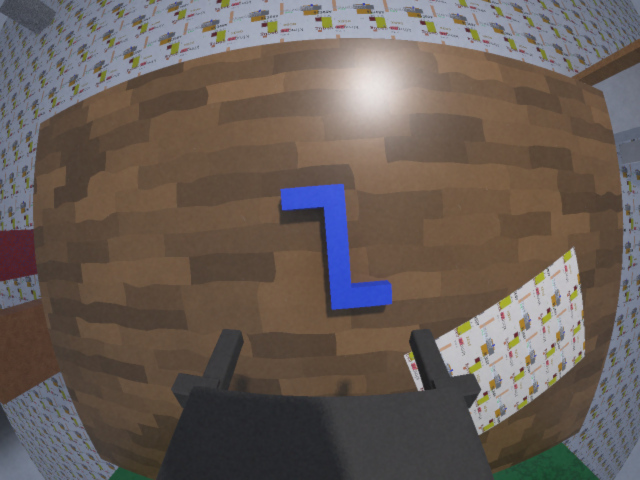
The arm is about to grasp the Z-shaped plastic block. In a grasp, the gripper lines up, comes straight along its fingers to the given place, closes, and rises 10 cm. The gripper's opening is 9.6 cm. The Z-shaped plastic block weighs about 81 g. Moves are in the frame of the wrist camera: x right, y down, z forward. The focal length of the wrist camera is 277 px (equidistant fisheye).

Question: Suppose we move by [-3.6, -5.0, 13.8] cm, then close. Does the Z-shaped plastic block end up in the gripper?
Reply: No.
